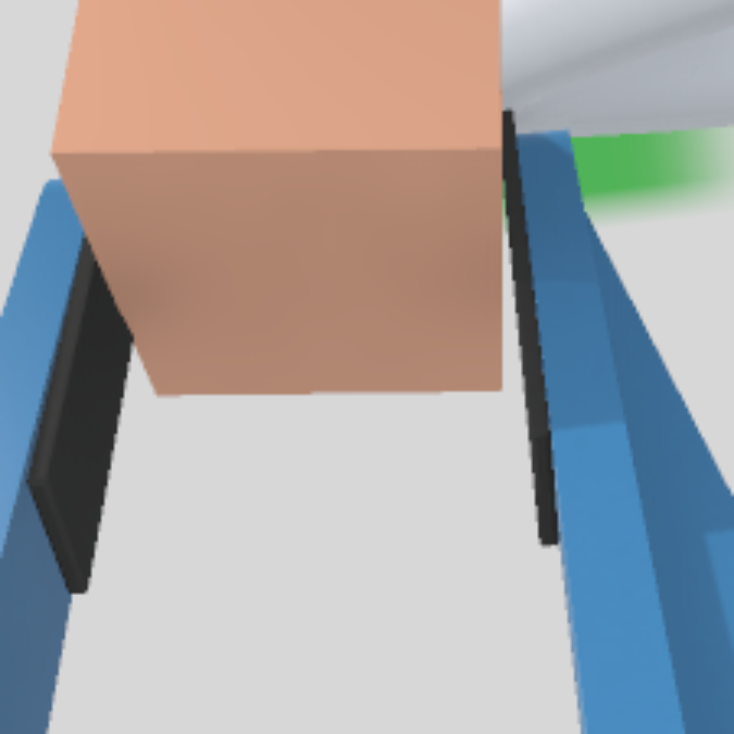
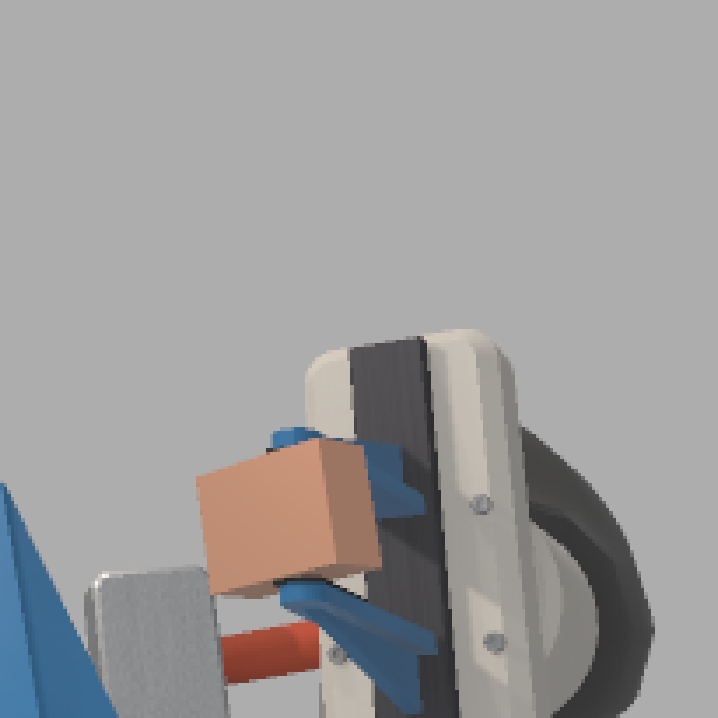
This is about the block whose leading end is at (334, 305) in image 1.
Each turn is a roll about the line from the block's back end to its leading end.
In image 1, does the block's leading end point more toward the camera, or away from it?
away

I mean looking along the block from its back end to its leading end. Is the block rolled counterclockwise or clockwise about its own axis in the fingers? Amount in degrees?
clockwise, 4°

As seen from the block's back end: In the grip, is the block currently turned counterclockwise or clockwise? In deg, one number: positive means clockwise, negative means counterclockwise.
4

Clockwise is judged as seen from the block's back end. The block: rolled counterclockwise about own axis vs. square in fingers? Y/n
no
